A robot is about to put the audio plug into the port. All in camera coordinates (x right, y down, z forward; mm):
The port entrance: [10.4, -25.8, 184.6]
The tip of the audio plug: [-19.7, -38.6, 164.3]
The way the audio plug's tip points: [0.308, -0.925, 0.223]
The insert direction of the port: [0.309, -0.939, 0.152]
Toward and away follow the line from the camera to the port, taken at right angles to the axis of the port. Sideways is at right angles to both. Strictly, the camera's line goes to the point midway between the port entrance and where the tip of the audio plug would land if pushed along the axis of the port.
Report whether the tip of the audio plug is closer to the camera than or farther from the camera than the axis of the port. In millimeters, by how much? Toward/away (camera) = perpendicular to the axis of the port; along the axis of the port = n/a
closer, 17.5 mm

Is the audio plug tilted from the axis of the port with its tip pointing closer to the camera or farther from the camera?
farther

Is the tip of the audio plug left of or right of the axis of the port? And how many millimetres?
left, 34.2 mm
